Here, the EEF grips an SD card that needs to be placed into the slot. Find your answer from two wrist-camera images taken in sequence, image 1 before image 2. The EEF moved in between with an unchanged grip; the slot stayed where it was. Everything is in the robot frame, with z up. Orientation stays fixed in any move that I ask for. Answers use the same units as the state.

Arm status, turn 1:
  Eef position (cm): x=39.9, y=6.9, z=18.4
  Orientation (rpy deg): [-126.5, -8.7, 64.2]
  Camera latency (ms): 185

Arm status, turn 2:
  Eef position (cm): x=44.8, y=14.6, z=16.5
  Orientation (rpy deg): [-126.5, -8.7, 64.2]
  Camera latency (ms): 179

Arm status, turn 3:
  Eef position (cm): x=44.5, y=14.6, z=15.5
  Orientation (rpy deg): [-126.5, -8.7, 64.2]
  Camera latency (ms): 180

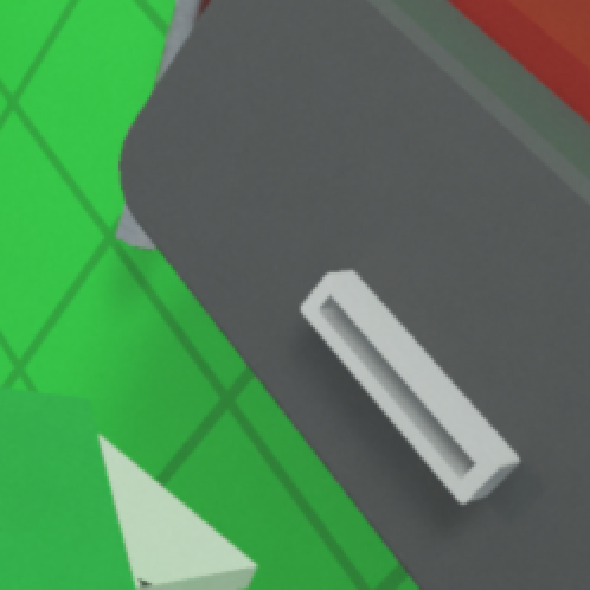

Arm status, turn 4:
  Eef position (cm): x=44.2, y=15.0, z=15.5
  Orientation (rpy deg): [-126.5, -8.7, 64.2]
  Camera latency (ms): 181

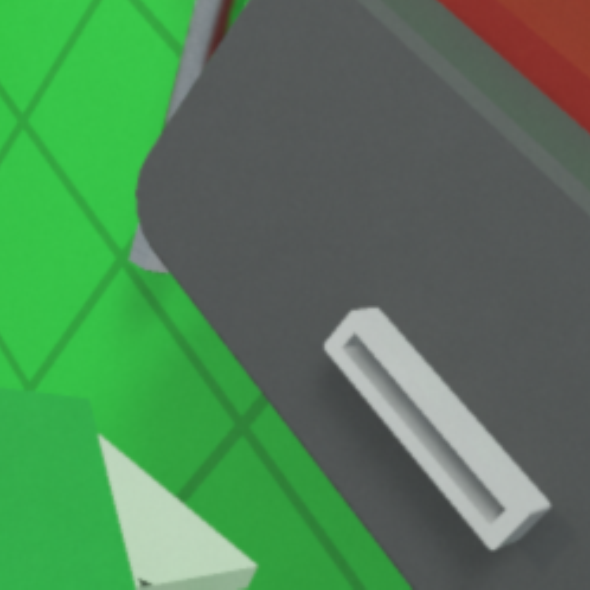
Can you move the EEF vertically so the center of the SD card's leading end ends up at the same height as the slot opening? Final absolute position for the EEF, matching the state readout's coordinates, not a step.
x=44.2, y=15.0, z=11.1

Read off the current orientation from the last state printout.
[-126.5, -8.7, 64.2]

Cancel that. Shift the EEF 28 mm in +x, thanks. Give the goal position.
x=47.0, y=15.0, z=15.5
